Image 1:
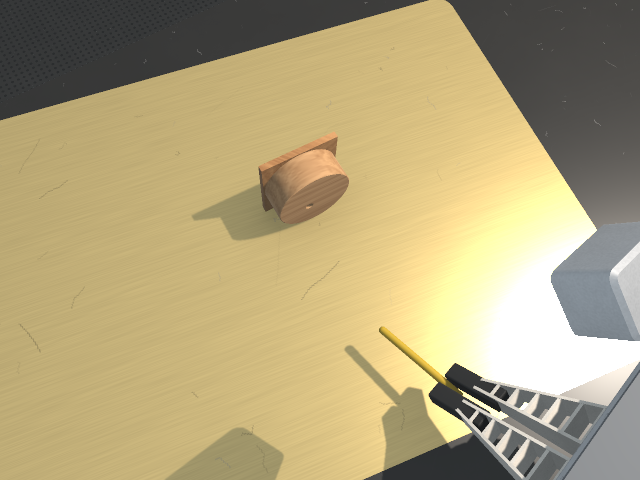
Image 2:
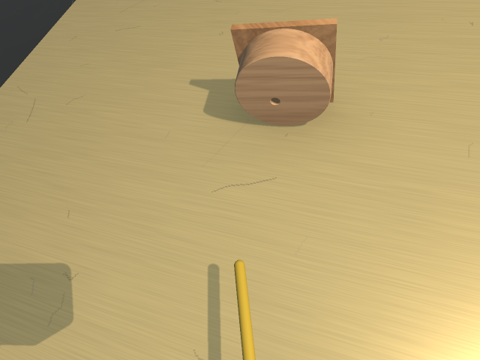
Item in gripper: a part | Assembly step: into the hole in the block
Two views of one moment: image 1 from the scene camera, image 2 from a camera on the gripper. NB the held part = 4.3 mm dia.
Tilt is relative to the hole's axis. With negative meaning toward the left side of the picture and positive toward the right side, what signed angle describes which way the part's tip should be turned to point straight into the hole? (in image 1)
+18°
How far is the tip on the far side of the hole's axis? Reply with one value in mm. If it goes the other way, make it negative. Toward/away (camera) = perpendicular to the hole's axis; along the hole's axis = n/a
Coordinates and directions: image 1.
-2
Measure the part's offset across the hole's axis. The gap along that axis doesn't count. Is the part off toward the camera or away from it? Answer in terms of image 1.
toward
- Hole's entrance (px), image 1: [309, 206]
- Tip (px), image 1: [379, 327]
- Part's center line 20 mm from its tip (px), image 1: [407, 351]
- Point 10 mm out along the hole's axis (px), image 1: [317, 218]
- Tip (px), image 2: [238, 260]
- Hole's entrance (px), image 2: [275, 101]
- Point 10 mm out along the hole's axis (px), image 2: [272, 116]
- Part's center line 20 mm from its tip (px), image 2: [244, 311]
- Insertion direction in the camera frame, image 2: [0.18, -0.85, 0.49]
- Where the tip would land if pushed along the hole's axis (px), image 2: [269, 100]
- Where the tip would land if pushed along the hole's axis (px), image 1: [305, 207]
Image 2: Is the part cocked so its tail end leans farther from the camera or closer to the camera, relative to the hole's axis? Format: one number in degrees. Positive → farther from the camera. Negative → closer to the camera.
-9
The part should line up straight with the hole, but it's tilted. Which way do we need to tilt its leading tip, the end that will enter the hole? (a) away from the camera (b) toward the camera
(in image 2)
b
